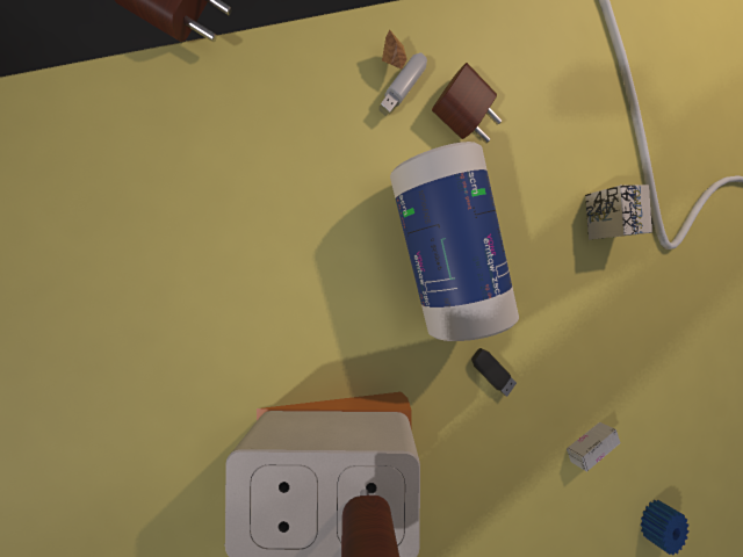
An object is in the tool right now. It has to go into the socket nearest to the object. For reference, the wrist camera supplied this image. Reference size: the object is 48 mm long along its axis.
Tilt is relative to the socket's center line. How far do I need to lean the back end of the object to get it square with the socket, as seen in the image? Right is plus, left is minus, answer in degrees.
-5°
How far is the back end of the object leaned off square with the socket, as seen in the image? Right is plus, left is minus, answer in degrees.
5°
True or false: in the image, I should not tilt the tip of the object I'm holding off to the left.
True
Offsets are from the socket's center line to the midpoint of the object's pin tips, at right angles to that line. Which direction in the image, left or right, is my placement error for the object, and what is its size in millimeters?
Left, 3.2 mm
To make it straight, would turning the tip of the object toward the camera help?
Yes
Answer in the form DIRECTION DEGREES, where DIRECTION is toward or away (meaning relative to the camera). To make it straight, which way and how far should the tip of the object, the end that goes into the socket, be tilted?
toward 2
